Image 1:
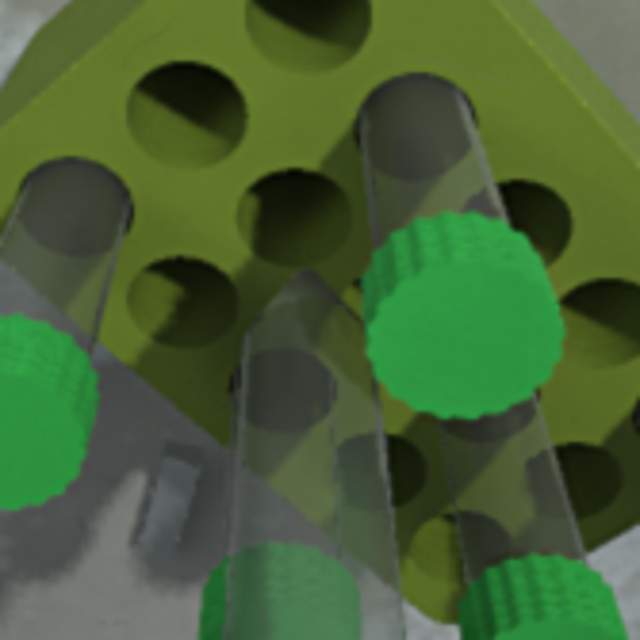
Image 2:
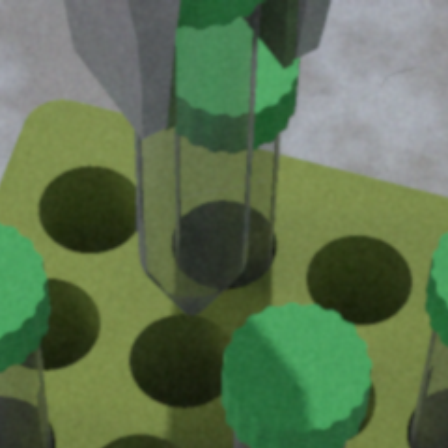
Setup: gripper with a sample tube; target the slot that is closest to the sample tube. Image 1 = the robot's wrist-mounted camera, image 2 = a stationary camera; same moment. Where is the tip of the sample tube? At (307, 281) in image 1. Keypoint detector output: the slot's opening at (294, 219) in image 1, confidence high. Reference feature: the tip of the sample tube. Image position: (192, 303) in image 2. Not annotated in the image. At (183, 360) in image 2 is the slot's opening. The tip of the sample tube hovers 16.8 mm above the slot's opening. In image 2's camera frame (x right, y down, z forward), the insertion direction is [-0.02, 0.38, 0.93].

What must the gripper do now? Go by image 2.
Move the sample tube 1.5 mm left and 0.9 mm closer to the camera. Then guide it straight in.
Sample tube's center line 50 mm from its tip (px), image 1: (313, 572)
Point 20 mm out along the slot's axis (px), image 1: (295, 294)
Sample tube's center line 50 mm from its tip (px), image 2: (194, 116)
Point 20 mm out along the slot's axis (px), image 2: (183, 298)
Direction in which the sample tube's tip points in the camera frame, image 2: [-0.02, 0.38, 0.93]
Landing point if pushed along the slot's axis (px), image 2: (192, 356)
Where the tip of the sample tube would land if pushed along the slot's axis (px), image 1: (305, 219)
